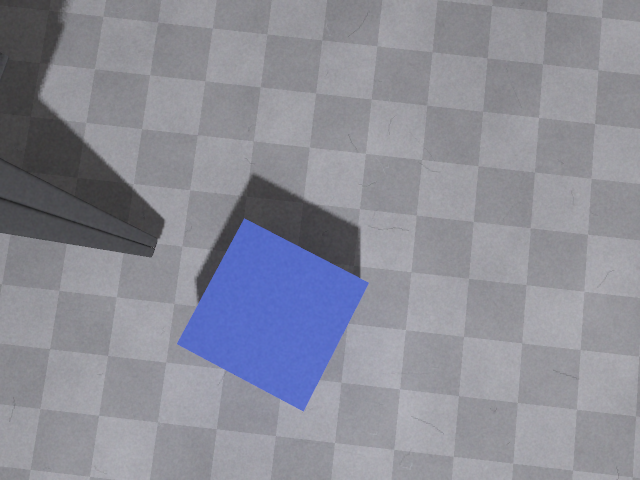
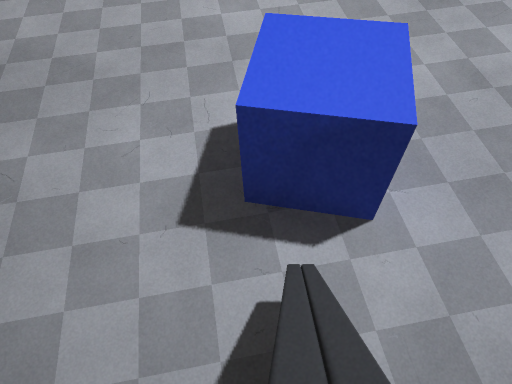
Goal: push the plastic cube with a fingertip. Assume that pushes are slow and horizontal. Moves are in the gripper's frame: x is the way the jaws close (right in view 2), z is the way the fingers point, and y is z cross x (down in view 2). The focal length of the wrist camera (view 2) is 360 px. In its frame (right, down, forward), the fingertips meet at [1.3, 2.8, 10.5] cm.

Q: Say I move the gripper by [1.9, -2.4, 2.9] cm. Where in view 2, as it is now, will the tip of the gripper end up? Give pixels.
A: [345, 183]

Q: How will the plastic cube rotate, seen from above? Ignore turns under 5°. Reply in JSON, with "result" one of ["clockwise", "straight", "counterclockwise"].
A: {"result": "counterclockwise"}

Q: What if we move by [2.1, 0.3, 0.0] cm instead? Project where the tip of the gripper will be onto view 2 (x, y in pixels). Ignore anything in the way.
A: [371, 298]

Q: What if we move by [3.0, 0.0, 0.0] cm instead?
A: [404, 288]

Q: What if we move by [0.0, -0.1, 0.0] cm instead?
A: [300, 286]
